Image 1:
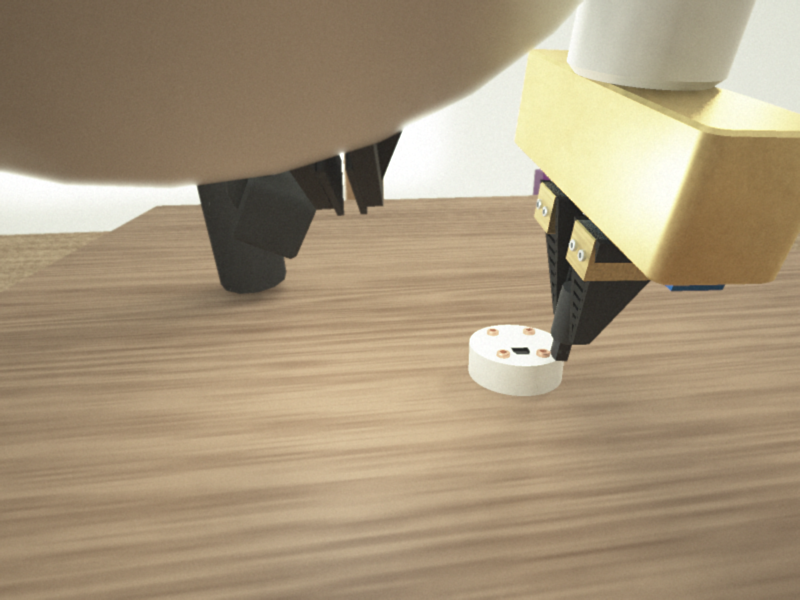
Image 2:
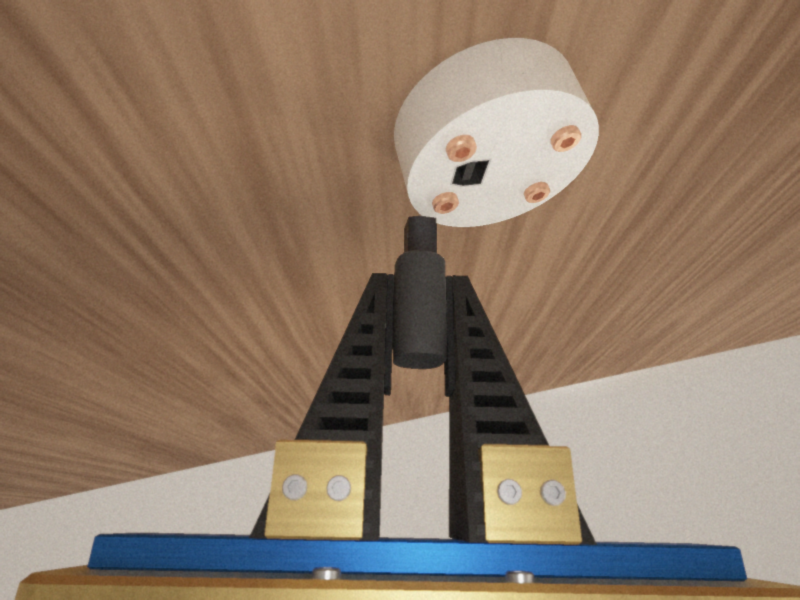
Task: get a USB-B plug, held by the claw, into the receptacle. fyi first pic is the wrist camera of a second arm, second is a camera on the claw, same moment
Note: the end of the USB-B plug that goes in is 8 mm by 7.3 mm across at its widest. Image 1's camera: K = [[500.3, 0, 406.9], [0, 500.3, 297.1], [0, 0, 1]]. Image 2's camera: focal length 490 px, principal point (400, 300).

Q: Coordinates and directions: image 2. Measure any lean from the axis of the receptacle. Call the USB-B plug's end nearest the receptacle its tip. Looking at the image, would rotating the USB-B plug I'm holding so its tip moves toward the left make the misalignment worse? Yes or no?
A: No

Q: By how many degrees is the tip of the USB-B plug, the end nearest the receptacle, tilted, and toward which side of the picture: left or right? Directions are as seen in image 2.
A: 13° to the right

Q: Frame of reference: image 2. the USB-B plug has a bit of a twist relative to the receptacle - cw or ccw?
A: cw

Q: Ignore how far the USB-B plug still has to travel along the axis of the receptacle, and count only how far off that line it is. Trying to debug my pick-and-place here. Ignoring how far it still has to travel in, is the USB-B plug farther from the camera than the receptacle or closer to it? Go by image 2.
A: Farther

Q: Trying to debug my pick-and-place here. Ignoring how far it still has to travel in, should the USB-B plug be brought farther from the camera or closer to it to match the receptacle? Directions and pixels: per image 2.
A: Closer

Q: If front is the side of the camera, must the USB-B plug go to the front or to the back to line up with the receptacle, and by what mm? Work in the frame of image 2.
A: To the front, 10.7 mm.

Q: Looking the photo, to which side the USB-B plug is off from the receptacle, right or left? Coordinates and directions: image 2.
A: Left

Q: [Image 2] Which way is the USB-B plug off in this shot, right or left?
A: It's off to the left.

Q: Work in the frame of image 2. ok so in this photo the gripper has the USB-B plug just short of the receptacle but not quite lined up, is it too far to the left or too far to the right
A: too far to the left
